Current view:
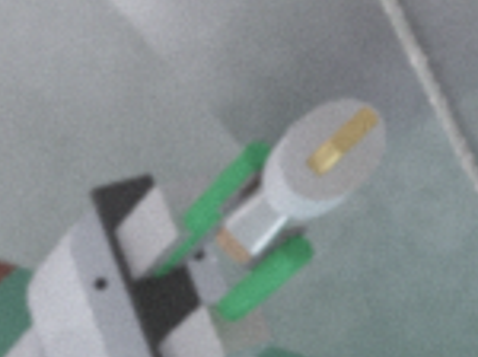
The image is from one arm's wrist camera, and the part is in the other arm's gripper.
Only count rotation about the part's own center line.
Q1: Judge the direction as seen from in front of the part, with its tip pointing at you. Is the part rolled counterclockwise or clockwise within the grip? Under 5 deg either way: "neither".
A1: counterclockwise

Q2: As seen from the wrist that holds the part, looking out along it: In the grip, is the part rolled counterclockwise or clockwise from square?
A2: clockwise

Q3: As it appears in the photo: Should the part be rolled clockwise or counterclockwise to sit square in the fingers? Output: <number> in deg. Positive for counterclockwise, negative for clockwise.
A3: -25

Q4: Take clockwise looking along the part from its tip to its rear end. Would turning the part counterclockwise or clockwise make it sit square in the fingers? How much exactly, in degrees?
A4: clockwise, 25 deg
